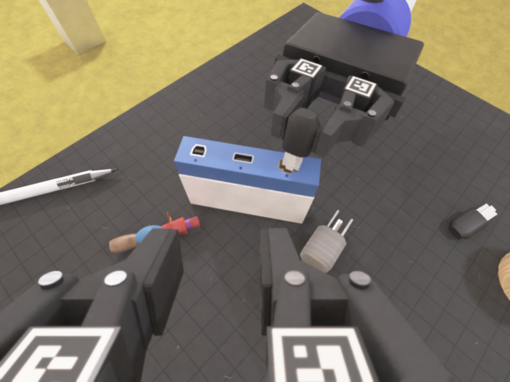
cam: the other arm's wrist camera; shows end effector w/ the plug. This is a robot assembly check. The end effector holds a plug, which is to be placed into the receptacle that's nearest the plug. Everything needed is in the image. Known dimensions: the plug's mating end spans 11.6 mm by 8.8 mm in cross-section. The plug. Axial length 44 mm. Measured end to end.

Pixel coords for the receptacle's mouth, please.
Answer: [288, 165]
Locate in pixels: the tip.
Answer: [291, 164]
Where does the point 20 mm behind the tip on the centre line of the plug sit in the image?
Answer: [297, 143]
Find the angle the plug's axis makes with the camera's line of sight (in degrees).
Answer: 42°
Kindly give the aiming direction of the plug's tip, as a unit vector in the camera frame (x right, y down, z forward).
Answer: [-0.09, 0.57, 0.82]
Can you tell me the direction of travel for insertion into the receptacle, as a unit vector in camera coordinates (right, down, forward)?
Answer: [-0.02, 0.47, 0.88]
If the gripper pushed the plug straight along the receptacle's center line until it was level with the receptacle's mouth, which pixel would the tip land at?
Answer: [291, 166]
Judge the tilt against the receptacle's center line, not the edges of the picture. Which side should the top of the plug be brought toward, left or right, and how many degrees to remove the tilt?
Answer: Left, 2°
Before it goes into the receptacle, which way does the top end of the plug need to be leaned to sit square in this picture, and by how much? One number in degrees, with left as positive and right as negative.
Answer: 2°
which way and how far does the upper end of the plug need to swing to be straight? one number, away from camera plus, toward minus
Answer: -8°
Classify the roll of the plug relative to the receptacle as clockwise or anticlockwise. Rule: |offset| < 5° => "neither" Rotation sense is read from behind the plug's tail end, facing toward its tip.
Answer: clockwise
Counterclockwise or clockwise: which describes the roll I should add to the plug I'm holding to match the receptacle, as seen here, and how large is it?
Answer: Counterclockwise, 13°.
